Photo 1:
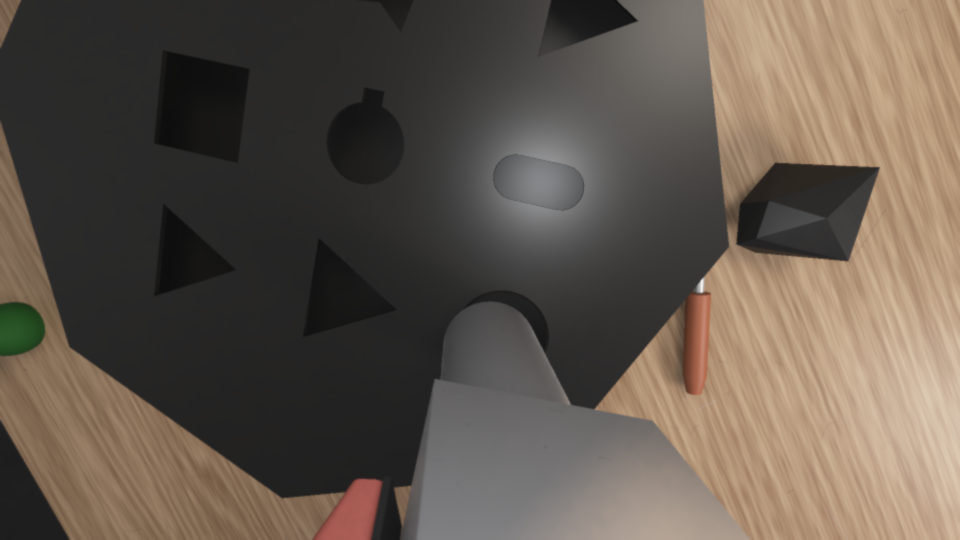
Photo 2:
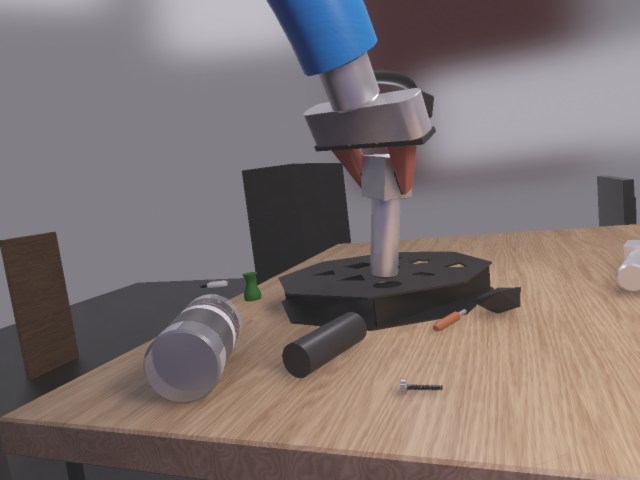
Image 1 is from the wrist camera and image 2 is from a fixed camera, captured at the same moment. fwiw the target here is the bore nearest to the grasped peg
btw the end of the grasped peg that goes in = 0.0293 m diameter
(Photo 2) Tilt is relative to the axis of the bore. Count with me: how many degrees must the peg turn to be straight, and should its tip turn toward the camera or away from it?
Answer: 6 degrees, toward the camera.
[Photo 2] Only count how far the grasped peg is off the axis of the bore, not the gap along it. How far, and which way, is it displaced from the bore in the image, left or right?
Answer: 2.6 mm left
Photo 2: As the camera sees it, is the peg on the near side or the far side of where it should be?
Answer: the far side
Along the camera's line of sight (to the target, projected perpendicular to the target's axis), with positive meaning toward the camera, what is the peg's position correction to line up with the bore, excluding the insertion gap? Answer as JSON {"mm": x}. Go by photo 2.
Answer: {"mm": 2.2}
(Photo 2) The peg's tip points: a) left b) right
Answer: a
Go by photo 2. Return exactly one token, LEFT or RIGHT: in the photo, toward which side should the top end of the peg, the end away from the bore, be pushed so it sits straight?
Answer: LEFT
